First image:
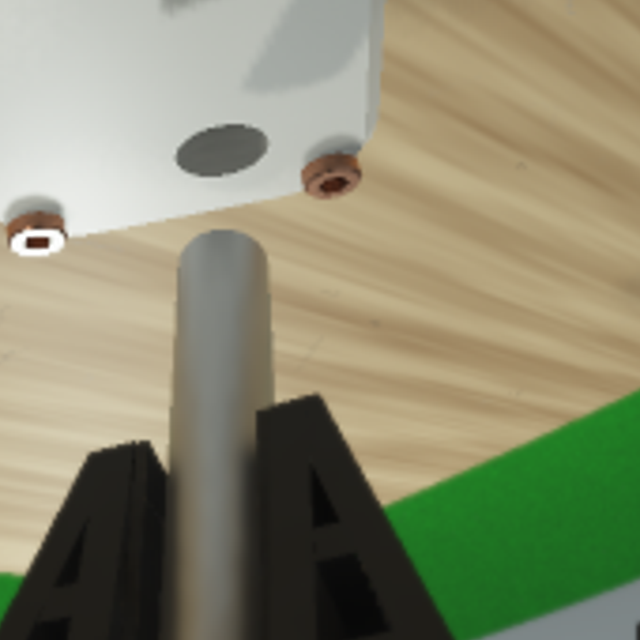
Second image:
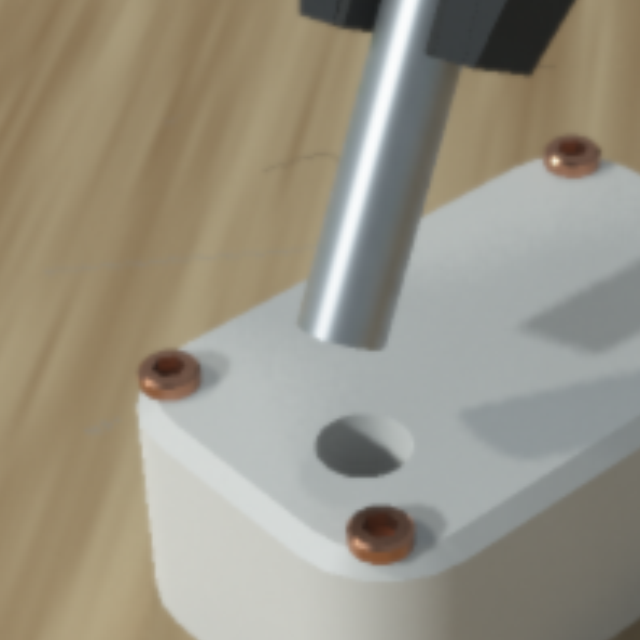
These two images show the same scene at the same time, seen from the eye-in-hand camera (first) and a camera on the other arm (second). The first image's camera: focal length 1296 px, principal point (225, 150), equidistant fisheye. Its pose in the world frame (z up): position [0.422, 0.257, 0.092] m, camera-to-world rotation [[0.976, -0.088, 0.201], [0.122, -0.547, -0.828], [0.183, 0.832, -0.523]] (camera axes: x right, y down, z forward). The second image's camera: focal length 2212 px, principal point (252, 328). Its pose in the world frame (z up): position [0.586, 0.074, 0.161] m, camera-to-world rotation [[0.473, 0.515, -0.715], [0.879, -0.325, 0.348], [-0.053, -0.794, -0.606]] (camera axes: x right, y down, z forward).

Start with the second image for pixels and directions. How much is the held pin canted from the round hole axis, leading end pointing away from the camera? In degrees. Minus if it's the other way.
-25
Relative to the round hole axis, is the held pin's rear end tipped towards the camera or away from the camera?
Away
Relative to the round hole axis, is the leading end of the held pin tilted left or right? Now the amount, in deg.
17° left
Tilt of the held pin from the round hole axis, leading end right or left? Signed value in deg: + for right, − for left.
-17
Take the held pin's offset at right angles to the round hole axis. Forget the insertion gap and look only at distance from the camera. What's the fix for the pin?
Move it toward the camera.
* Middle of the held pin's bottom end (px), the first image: (223, 267)
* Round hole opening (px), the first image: (222, 151)
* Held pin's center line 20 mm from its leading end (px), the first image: (222, 406)
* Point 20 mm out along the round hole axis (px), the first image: (262, 335)
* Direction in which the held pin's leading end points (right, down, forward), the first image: [0.00, -0.49, 0.87]
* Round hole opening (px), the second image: (364, 445)
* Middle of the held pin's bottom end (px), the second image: (340, 335)
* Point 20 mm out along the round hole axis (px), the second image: (359, 273)
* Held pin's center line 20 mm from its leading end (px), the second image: (397, 123)
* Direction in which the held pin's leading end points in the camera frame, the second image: [-0.25, 0.95, 0.21]
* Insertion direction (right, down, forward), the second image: [0.05, 0.79, 0.61]
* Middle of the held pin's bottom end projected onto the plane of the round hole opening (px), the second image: (344, 436)
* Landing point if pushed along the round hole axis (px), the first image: (200, 158)
